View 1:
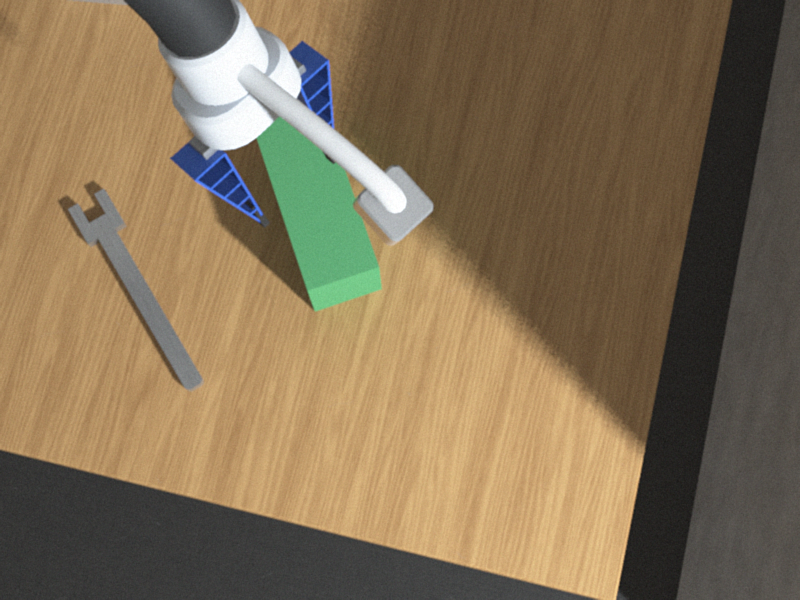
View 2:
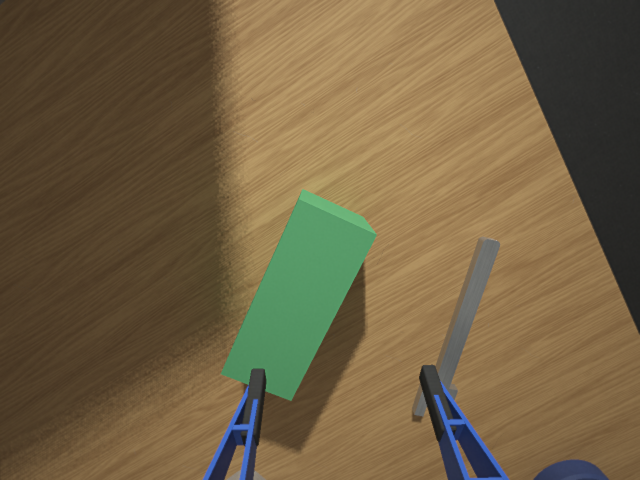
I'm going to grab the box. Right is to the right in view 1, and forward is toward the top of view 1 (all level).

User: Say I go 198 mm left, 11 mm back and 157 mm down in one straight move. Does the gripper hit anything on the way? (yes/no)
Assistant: no
